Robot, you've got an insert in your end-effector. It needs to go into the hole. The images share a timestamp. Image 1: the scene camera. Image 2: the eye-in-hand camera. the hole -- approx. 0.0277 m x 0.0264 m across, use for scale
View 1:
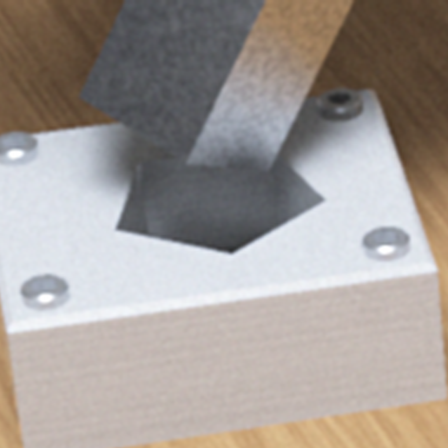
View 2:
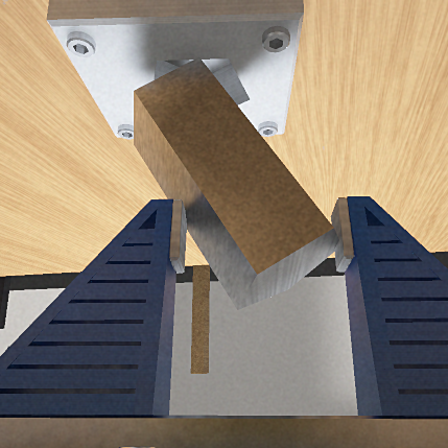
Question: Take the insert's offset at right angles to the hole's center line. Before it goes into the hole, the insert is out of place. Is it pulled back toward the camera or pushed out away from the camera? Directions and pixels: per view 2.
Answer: Pulled back
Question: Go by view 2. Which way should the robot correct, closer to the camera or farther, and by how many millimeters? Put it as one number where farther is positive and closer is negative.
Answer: +4.8 mm
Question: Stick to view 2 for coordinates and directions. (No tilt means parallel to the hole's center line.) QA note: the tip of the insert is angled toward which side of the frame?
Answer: Left
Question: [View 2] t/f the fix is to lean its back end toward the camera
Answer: false
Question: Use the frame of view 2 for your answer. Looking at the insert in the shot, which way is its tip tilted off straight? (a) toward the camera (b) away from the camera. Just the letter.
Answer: b
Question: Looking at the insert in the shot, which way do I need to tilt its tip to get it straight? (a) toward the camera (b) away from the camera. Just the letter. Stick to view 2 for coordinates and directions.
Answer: a
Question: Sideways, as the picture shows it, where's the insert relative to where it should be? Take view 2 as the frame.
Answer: Too far left
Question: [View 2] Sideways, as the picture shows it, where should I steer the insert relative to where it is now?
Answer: Further right
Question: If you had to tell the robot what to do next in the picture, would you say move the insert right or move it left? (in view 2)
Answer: I'd say move it right.
